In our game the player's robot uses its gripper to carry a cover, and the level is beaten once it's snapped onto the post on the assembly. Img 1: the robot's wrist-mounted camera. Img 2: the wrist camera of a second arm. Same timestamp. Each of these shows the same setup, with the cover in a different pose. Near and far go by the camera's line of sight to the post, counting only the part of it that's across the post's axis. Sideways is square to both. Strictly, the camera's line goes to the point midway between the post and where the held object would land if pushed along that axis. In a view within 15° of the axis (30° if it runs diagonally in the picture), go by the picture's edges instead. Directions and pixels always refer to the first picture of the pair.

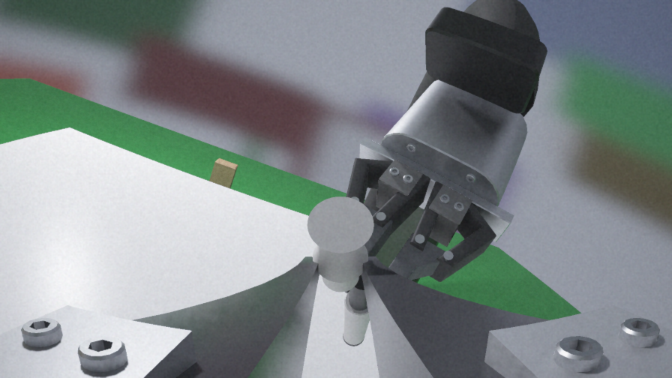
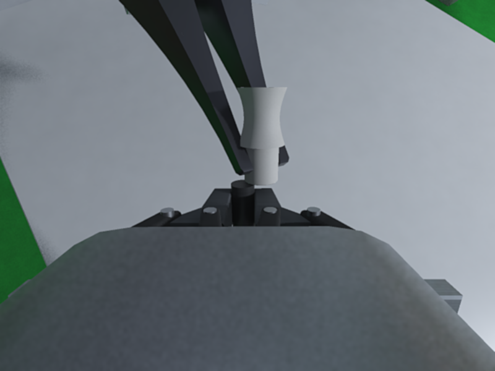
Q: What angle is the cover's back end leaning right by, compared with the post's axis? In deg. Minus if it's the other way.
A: 0

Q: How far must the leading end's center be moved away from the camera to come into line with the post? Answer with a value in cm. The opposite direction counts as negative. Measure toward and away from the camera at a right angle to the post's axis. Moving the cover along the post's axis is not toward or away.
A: -0.06
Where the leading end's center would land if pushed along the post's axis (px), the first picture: [340, 275]
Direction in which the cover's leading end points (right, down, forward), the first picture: [0.00, 0.62, 0.78]

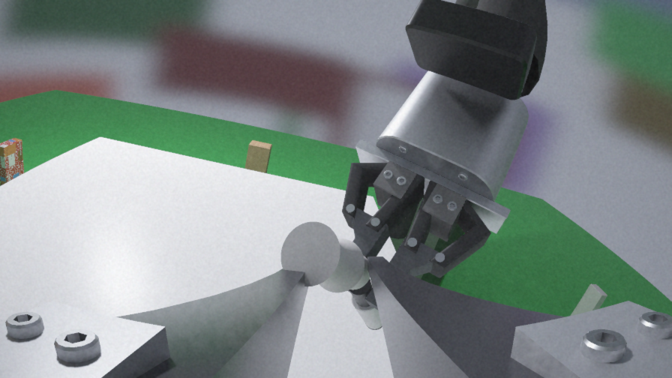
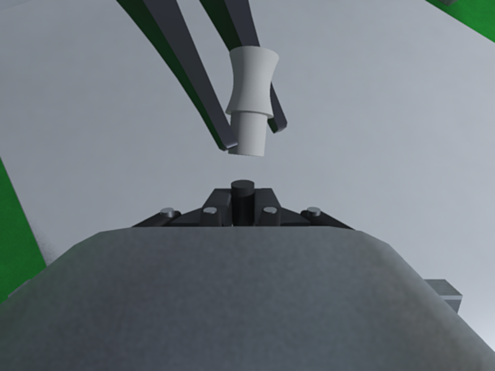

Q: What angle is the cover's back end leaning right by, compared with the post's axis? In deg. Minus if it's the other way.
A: -15

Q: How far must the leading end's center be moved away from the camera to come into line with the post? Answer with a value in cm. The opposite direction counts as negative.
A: -0.19
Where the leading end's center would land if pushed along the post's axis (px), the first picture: [357, 280]
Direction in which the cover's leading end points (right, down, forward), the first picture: [0.37, 0.36, 0.85]

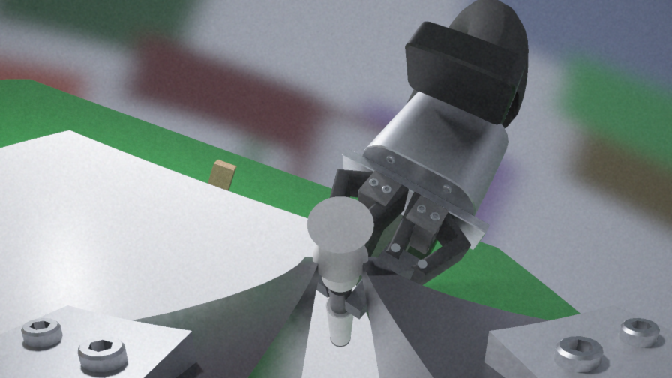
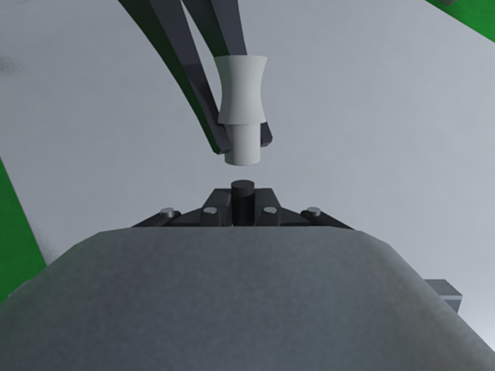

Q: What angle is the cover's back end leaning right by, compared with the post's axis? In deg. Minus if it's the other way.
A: 0

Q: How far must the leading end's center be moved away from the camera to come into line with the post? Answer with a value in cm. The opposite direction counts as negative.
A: 0.00
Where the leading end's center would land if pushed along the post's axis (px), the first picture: [340, 284]
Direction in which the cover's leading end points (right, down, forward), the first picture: [0.00, 0.62, 0.78]

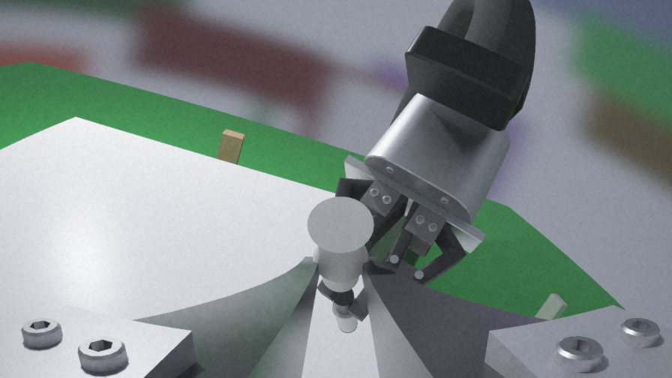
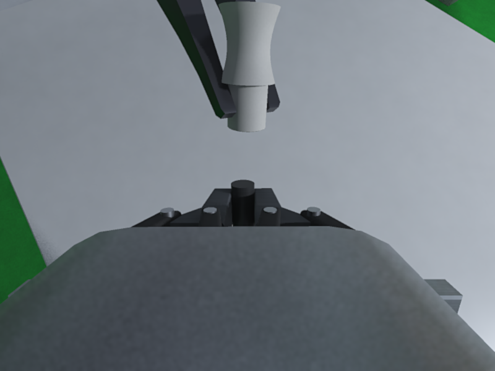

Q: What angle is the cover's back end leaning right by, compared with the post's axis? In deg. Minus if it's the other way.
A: 2

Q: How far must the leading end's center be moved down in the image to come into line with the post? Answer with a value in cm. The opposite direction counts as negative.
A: 0.32
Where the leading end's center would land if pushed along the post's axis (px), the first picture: [342, 289]
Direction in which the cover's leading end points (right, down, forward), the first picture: [0.00, 0.62, 0.78]

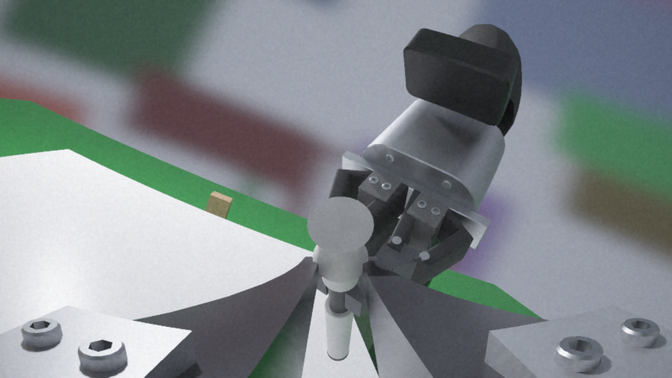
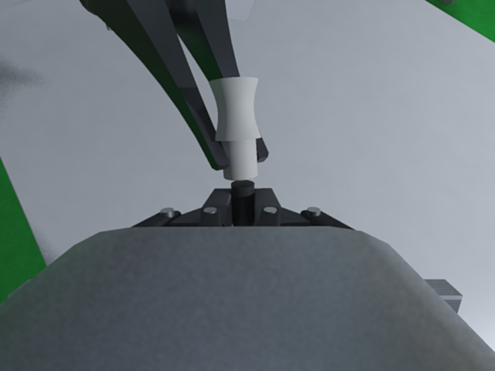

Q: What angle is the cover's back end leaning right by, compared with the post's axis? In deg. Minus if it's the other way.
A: -1

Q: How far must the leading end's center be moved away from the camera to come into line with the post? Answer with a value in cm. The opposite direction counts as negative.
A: 0.16
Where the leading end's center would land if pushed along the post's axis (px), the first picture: [340, 278]
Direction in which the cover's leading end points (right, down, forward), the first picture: [0.00, 0.62, 0.78]
